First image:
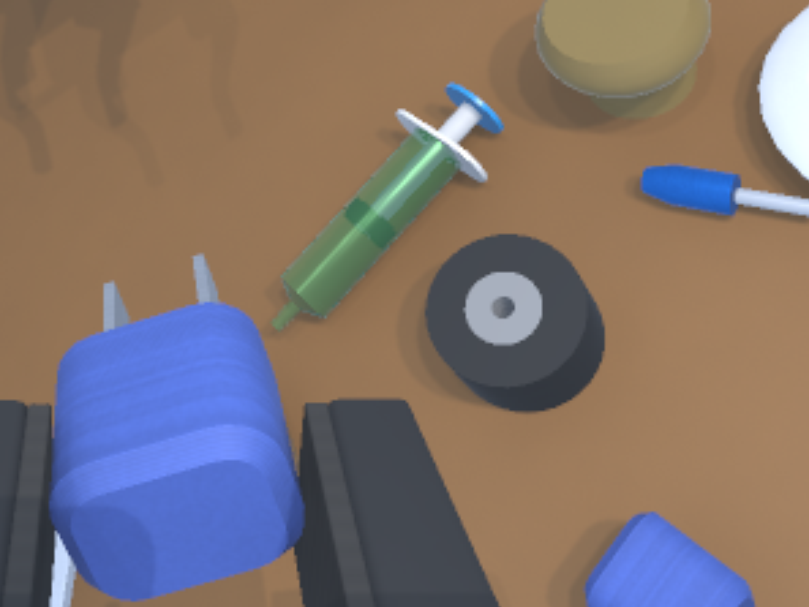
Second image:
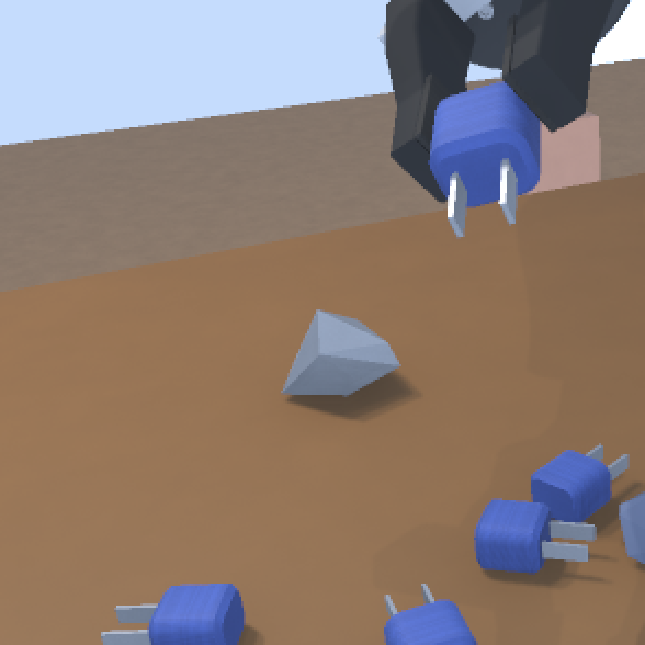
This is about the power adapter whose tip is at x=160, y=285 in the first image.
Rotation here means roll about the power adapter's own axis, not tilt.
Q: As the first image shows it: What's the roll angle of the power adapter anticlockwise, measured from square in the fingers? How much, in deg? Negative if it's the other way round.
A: 19
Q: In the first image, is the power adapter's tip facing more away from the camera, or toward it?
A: Away
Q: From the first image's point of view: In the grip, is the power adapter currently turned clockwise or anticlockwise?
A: Anticlockwise
